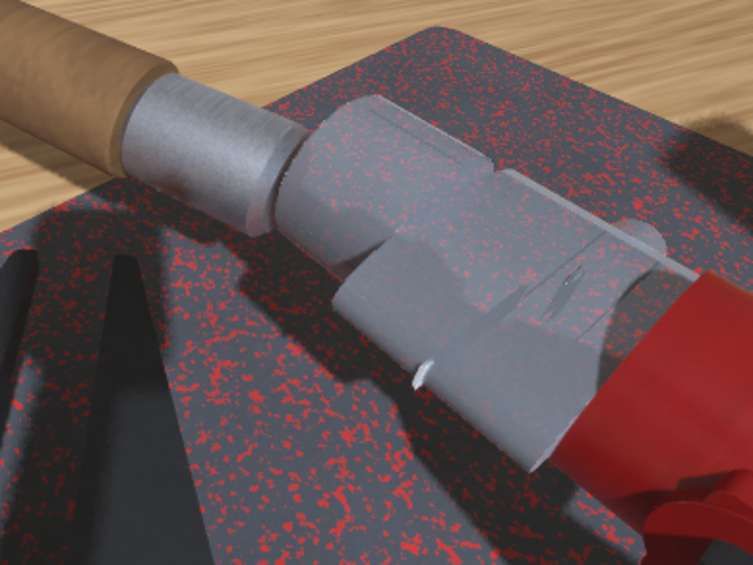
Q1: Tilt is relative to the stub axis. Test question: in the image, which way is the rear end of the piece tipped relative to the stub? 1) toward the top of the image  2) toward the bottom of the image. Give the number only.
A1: 2

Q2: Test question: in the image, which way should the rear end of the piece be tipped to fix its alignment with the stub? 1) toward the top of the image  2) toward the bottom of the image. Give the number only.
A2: 1

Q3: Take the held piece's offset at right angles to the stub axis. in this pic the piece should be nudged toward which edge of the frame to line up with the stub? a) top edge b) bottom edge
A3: b

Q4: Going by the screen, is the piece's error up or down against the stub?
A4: The error is up on the screen.

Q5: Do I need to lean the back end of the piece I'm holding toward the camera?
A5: No.

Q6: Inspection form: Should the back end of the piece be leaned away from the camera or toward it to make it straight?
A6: The back end should be leaned 13.2° away from the camera.

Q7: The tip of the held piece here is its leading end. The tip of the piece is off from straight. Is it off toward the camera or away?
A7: away
